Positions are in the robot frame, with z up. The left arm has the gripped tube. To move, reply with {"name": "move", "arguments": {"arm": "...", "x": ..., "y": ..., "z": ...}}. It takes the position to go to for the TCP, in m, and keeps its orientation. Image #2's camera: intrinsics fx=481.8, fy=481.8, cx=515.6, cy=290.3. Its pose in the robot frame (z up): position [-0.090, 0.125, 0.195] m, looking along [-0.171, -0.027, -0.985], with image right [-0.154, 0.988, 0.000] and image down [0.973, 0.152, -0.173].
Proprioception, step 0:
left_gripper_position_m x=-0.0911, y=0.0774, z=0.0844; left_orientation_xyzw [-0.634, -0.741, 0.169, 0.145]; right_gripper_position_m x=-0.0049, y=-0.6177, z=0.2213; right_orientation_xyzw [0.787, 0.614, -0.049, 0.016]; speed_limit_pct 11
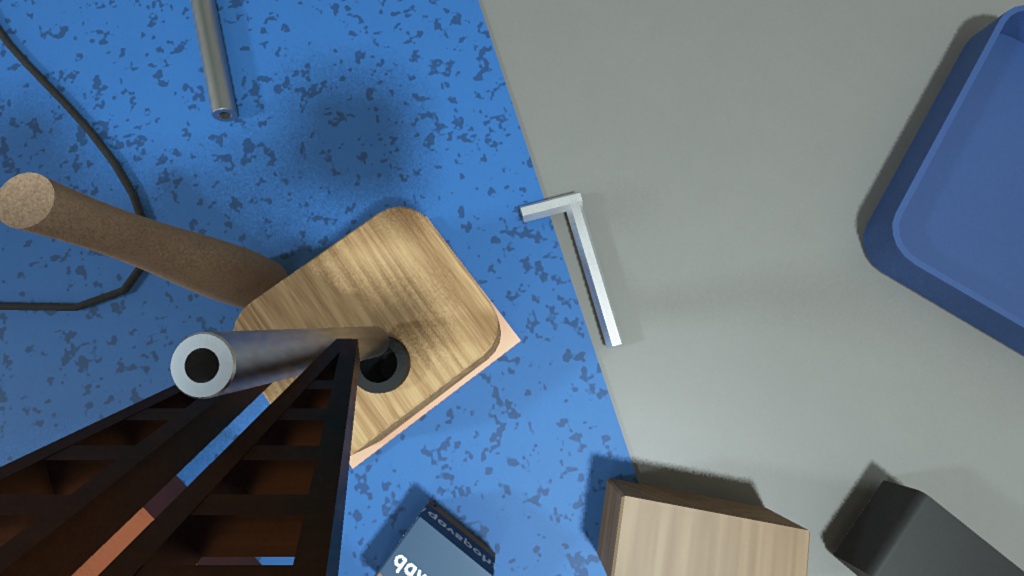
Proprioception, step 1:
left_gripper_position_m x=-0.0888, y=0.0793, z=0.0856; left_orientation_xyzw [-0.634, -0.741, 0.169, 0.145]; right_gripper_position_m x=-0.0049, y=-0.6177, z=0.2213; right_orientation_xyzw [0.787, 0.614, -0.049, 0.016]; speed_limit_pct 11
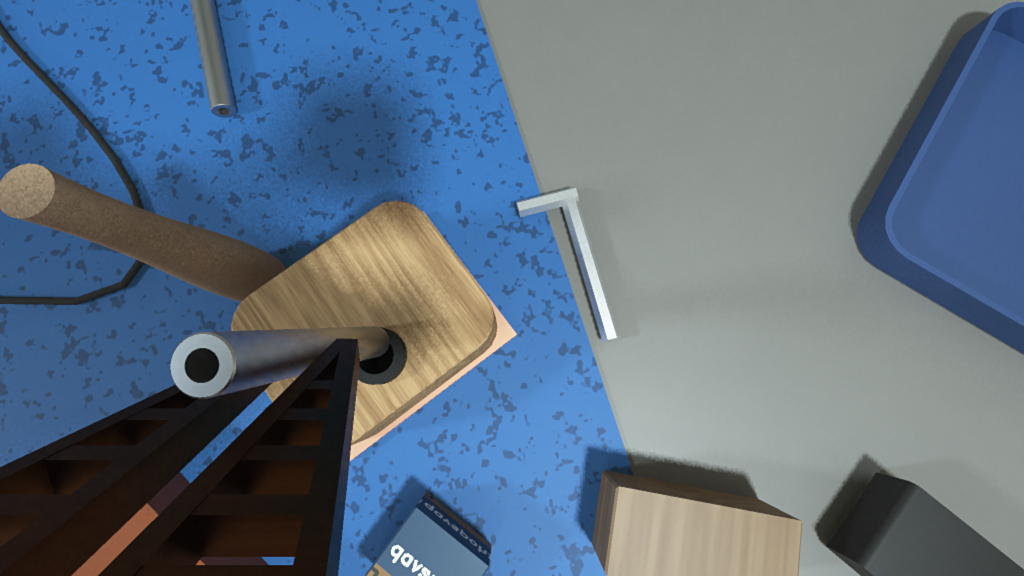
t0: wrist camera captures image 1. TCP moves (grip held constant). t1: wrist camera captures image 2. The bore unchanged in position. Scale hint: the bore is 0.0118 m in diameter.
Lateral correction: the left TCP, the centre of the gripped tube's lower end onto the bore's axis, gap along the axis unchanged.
{"name": "move", "arguments": {"arm": "left", "x": -0.0846, "y": 0.0800, "z": 0.0856}}
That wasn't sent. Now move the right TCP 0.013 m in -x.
{"name": "move", "arguments": {"arm": "right", "x": -0.0179, "y": -0.6177, "z": 0.2213}}
